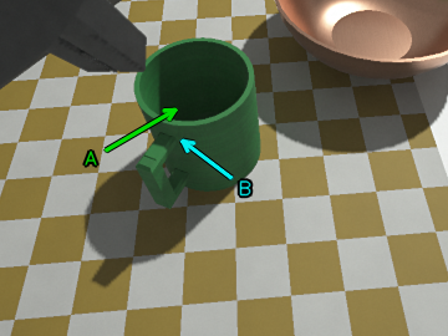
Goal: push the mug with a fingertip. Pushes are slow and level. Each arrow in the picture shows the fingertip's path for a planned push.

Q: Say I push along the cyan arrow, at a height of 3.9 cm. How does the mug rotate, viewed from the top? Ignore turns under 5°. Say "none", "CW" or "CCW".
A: CW
